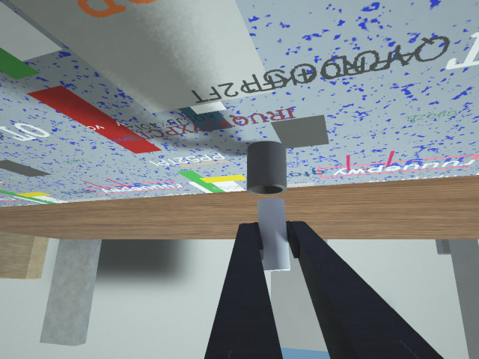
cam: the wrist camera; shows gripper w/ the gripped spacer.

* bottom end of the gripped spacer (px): (270, 201)
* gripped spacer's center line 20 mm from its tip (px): (274, 245)
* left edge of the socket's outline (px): (250, 190)
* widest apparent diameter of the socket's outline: 32 px
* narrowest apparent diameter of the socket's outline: 8 px
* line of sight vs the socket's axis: 75°
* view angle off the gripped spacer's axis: 76°
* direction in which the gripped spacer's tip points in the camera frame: [-0.05, -0.95, 0.31]
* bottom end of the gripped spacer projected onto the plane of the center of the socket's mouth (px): (270, 186)
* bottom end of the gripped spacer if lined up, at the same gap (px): (266, 203)
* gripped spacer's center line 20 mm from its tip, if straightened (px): (270, 245)
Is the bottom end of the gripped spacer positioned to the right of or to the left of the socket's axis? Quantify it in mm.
2 mm right
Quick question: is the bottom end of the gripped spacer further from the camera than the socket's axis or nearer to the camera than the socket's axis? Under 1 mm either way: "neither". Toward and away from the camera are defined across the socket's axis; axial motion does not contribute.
nearer
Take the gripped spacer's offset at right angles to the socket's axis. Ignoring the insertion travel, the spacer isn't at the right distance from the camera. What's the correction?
Move it farther from the camera.
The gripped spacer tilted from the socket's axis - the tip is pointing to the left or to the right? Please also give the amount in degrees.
4° left
